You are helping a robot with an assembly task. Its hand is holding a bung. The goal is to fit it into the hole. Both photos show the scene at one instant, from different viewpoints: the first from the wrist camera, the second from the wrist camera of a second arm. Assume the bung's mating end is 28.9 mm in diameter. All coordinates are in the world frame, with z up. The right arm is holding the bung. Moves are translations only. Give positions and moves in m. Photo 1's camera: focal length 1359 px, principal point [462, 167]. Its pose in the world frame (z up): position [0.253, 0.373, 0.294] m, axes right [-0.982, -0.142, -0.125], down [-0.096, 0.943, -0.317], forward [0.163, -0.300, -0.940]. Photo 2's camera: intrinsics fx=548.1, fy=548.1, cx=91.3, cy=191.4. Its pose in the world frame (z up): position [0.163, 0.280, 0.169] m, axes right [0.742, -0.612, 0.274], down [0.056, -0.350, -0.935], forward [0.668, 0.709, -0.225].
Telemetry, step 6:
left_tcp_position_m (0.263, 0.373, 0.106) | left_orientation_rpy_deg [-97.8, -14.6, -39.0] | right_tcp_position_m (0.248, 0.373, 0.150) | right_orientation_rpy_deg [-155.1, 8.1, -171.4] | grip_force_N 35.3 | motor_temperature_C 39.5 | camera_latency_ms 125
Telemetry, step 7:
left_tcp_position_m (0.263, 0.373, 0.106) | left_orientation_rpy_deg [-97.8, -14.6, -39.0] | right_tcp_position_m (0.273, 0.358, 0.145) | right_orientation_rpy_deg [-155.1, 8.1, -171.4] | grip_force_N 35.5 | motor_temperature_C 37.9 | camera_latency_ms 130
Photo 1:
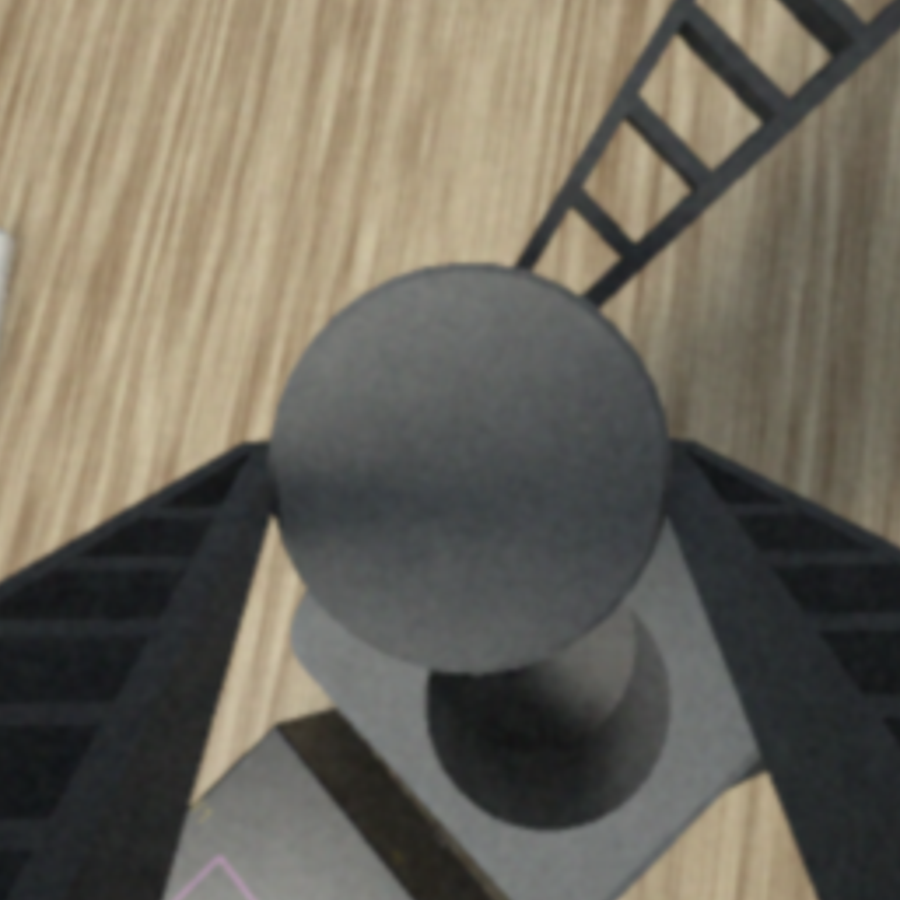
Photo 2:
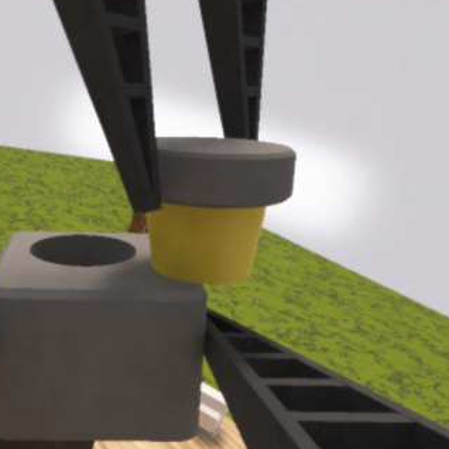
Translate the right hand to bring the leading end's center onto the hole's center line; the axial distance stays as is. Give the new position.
(0.260, 0.387, 0.137)
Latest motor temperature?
37.9 C
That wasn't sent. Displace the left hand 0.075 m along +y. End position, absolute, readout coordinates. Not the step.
(0.263, 0.448, 0.106)
